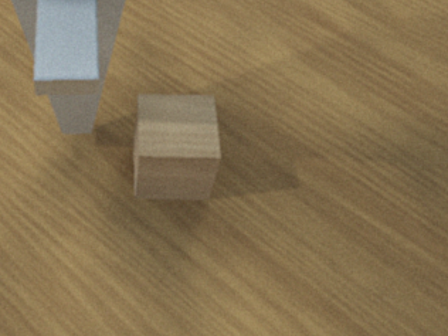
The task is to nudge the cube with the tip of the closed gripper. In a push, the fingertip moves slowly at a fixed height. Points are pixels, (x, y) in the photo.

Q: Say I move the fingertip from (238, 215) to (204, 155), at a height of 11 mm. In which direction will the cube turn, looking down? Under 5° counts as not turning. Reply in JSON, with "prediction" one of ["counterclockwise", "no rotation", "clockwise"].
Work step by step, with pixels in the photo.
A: In the photo, it goes mostly up.
The center of mass is at (173, 147). Projected to the push's height, it's at (172, 153).
The push's line passes right of the center of mass.
Pushing up, right of the center of mass, turns it counterclockwise.
Answer: {"prediction": "counterclockwise"}
